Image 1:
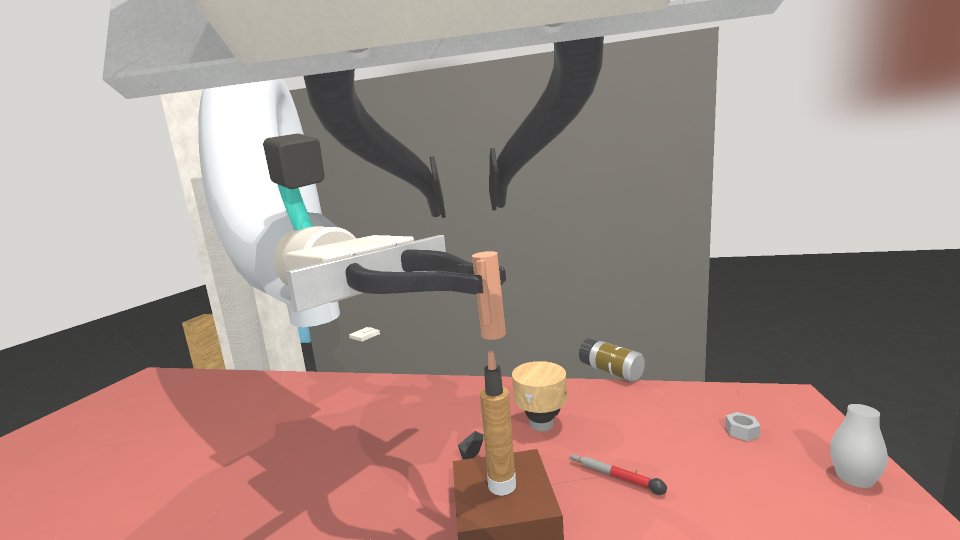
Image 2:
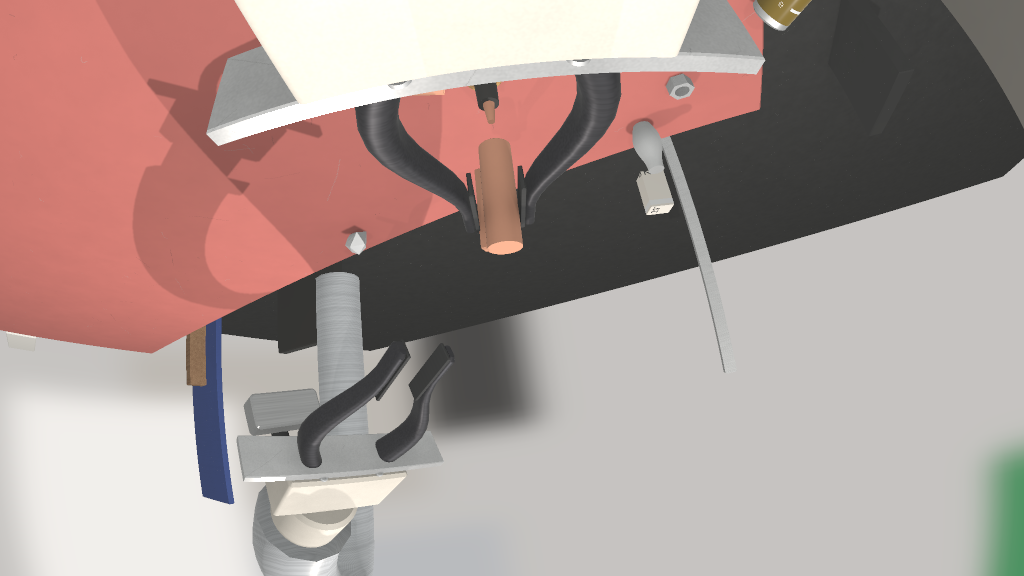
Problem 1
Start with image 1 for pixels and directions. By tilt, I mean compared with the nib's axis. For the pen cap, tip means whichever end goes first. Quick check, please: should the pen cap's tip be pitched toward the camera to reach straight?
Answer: Yes

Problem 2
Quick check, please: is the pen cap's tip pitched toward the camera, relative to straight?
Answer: No

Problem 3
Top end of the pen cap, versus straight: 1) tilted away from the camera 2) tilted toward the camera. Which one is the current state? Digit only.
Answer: 2

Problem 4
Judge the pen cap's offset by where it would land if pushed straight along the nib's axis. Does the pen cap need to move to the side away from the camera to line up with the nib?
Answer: Yes

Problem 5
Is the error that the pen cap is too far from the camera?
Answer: No

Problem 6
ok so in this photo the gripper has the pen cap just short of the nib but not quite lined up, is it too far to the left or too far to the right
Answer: too far to the right

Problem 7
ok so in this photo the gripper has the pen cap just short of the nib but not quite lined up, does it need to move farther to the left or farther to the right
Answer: farther to the left

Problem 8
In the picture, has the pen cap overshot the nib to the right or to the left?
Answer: It has overshot to the right.

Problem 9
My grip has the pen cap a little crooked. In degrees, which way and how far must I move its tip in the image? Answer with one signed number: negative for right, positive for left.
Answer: 2°
